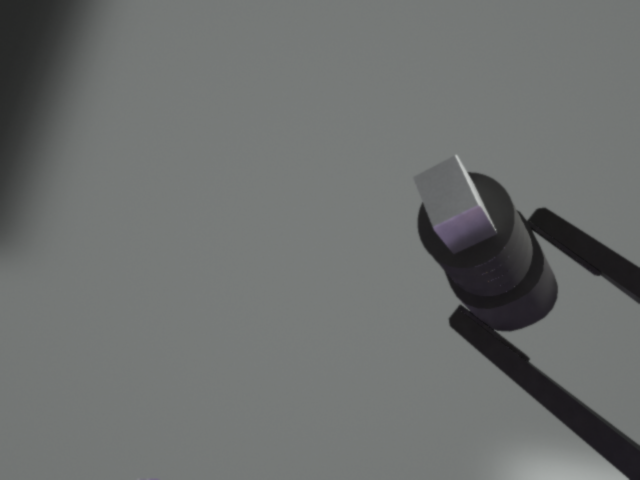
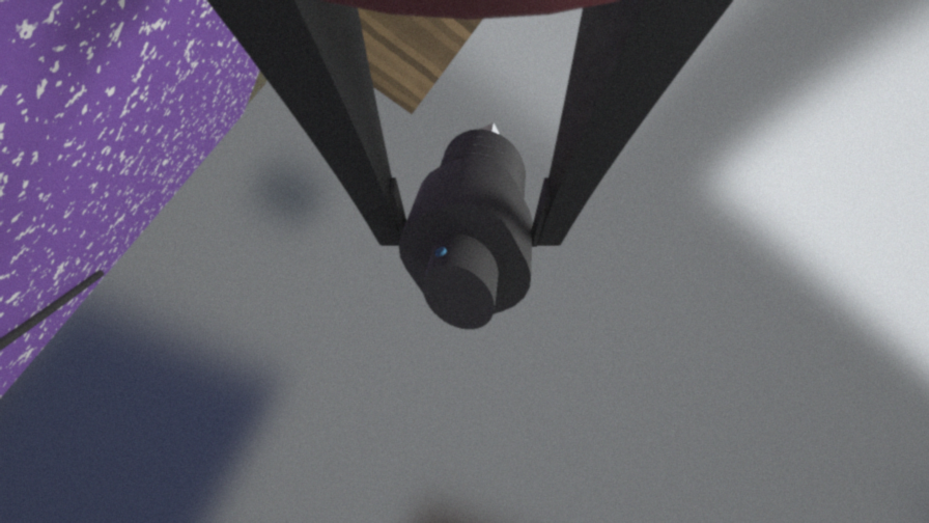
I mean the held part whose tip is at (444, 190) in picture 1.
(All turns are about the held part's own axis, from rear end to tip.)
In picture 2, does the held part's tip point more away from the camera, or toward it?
away
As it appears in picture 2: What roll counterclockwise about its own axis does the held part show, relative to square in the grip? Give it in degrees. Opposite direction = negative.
27
